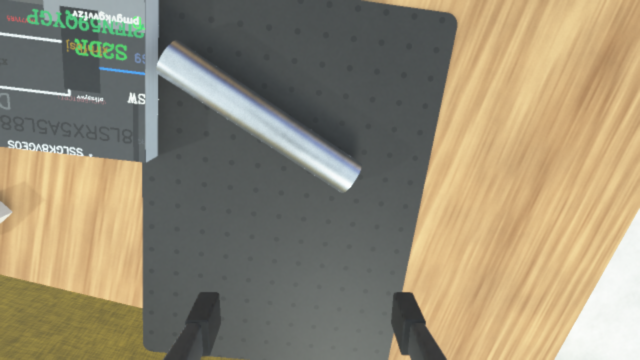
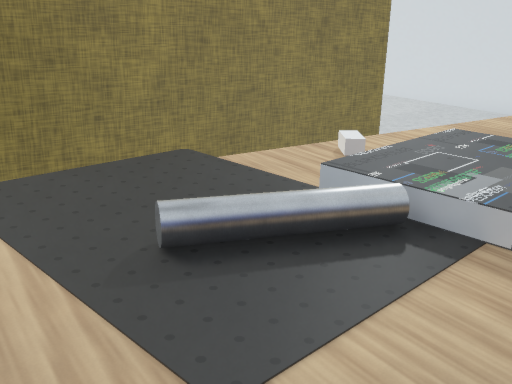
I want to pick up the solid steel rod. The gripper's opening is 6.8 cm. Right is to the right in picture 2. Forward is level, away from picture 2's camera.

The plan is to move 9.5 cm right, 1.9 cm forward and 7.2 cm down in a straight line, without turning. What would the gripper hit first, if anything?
Nothing
